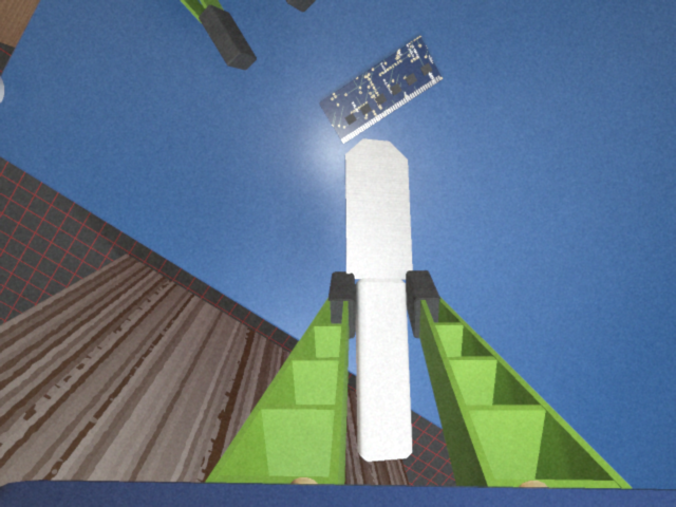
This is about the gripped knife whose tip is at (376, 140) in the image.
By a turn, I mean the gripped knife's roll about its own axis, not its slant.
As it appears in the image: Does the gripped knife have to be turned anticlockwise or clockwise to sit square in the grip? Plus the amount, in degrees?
anticlockwise, 17 degrees
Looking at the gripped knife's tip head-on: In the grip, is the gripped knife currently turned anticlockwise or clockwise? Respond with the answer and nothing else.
anticlockwise
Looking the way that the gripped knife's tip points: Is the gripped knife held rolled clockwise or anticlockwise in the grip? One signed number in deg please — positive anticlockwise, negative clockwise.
-17
